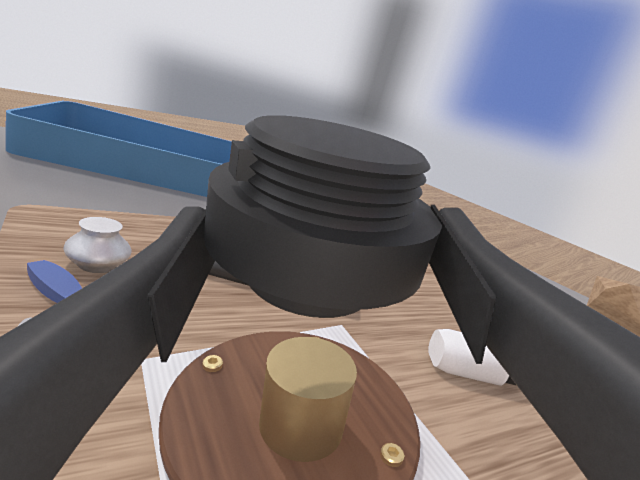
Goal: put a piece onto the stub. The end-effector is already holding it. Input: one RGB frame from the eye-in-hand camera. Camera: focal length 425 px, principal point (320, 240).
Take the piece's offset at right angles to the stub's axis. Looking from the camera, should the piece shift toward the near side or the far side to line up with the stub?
Far side
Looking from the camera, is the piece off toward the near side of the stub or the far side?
Near side
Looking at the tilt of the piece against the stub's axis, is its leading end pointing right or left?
Left
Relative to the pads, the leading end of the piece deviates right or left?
Left
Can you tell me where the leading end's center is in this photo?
(308, 280)
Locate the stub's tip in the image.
(312, 365)
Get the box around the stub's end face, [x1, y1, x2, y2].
[266, 337, 356, 399]
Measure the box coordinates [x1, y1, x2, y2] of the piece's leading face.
[245, 251, 369, 318]
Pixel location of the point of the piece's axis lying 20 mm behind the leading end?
(325, 203)
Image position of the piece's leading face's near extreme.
(300, 316)
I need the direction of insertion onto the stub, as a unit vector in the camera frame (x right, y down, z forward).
[-0.15, 0.90, 0.40]
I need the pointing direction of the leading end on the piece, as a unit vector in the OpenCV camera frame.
[-0.20, 0.89, 0.40]
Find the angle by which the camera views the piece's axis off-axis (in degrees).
61
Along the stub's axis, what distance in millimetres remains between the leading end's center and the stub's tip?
30.5 mm
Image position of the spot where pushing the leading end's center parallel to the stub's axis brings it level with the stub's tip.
(292, 379)
